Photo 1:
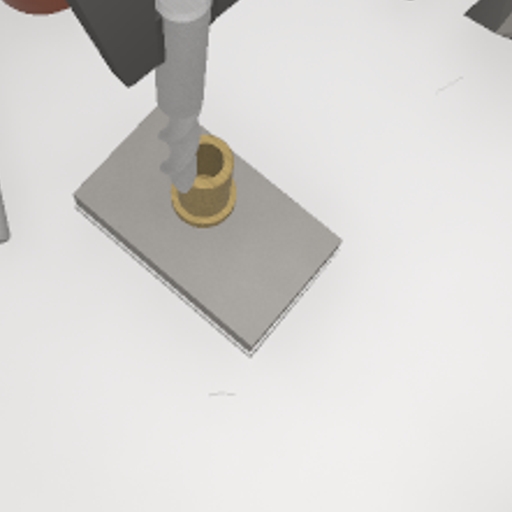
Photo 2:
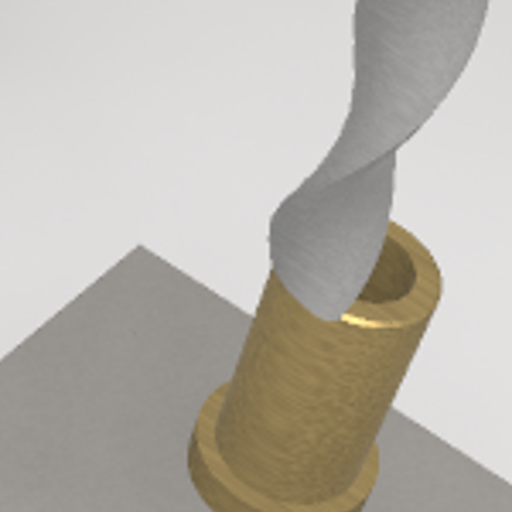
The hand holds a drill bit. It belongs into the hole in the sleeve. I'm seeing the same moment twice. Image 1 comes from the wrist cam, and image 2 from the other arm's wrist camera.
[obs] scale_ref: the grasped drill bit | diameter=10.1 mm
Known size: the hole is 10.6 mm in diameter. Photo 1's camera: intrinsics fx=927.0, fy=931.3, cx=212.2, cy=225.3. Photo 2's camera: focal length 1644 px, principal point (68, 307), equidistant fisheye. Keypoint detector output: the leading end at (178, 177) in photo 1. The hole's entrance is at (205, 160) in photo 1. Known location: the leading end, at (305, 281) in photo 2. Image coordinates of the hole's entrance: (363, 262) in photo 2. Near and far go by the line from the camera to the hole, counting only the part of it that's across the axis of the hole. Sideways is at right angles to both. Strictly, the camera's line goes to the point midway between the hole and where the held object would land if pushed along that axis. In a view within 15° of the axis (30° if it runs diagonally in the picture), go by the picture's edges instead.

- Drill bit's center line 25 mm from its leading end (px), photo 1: (178, 147)
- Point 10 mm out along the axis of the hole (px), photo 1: (205, 147)
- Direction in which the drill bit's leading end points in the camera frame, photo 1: [-0.04, 0.24, 0.97]
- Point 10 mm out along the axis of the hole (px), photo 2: (394, 184)
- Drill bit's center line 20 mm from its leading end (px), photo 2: (375, 118)
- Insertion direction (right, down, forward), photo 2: [-0.17, 0.69, 0.70]
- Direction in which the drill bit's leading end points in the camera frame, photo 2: [-0.19, 0.66, 0.73]
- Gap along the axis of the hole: 2.4 mm
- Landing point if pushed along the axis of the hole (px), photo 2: (298, 300)
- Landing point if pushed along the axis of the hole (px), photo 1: (178, 180)
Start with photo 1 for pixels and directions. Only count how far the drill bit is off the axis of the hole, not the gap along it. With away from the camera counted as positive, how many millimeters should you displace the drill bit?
5.7 mm
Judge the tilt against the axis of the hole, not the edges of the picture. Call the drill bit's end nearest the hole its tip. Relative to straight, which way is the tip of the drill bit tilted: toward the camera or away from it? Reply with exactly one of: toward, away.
away
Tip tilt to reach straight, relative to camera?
3° toward the camera.
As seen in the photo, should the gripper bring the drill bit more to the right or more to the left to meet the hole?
It should bring it more to the right.
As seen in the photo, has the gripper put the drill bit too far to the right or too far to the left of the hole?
It has put it too far to the left.
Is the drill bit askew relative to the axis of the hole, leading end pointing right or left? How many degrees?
1° left
